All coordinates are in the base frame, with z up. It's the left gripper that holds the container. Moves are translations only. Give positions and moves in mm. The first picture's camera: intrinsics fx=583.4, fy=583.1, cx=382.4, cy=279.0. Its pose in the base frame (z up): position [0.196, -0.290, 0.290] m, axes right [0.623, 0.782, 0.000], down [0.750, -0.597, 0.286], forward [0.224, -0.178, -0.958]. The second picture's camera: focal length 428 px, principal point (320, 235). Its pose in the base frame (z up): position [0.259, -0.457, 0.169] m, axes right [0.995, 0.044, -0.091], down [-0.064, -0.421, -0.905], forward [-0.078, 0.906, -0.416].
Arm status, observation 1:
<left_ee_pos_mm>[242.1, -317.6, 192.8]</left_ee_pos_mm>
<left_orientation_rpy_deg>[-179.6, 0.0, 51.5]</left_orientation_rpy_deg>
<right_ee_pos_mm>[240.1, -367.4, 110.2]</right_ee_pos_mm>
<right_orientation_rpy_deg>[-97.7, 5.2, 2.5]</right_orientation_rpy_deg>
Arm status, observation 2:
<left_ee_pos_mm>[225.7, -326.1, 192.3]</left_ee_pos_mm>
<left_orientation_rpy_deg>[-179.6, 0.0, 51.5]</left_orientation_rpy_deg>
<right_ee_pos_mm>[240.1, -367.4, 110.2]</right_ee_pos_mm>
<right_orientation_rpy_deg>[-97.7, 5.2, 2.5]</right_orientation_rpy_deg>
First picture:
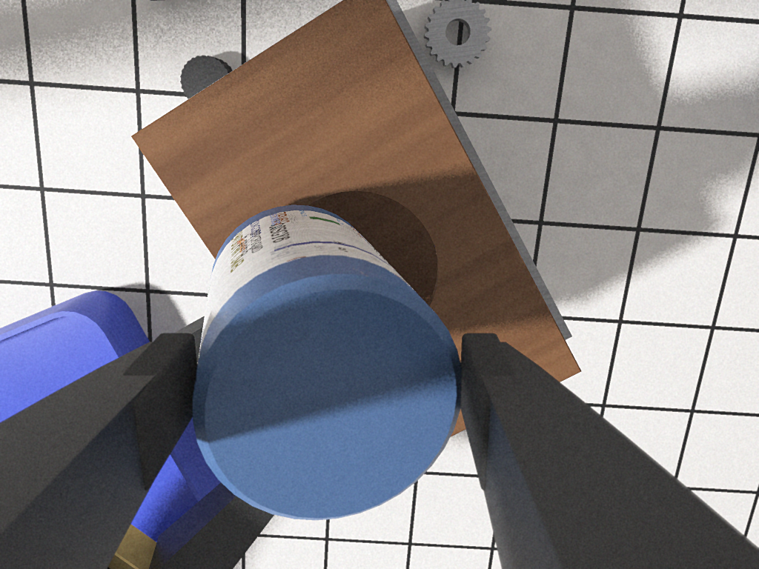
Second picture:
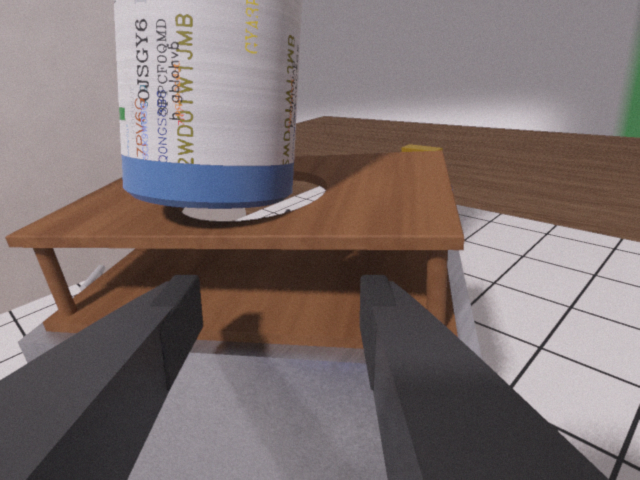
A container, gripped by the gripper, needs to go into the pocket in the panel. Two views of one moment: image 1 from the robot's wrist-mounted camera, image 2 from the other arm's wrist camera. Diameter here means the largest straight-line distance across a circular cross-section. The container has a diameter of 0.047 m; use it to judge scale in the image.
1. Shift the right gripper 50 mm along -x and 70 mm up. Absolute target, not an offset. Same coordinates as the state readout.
[190.1, -367.4, 180.2]

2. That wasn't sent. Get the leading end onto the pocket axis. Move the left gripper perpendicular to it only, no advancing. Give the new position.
[234.6, -311.2, 192.3]

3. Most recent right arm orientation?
[-97.7, 5.2, 2.5]
